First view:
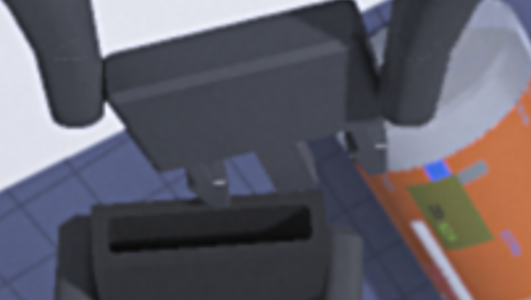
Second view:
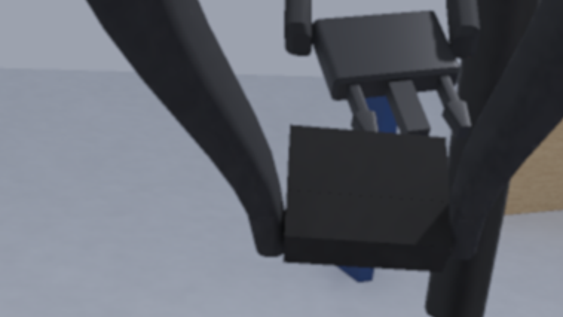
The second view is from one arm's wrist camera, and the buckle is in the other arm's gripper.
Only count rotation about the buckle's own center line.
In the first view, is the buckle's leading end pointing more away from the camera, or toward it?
Away
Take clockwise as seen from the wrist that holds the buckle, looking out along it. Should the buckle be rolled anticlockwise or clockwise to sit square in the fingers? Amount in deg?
6° clockwise
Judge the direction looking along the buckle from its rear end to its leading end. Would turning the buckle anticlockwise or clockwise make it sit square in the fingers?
Clockwise
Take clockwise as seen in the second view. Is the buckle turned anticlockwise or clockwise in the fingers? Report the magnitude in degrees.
6° clockwise
